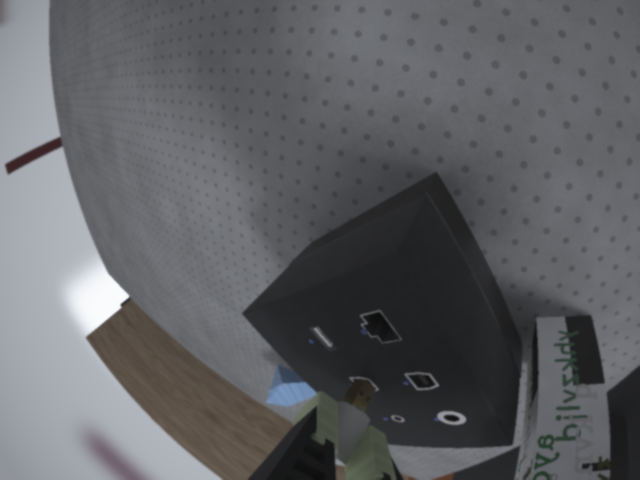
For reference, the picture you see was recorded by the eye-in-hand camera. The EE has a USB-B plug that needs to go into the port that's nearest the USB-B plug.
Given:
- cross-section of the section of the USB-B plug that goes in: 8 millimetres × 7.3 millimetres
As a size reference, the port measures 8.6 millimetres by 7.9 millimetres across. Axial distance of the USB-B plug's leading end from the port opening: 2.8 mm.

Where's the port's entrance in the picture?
(364, 384)
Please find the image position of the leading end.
(365, 385)
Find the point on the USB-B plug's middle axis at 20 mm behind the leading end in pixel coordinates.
(341, 429)
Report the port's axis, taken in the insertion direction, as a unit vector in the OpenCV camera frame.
[0.46, -0.50, 0.74]
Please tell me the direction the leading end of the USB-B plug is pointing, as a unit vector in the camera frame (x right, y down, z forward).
[0.48, -0.51, 0.71]
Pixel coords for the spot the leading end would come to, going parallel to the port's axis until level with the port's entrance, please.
(368, 379)
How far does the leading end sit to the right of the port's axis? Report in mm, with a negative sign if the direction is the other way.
0.5
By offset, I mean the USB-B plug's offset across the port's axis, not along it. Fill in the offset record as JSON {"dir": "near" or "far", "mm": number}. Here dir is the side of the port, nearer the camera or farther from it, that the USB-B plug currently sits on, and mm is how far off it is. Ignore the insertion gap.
{"dir": "near", "mm": 5.2}
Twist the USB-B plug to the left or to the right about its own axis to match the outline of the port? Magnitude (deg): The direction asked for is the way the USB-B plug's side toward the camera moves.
Right, 17 degrees
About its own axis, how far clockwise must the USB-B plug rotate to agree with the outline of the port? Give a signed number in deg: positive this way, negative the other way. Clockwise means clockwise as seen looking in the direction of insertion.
17
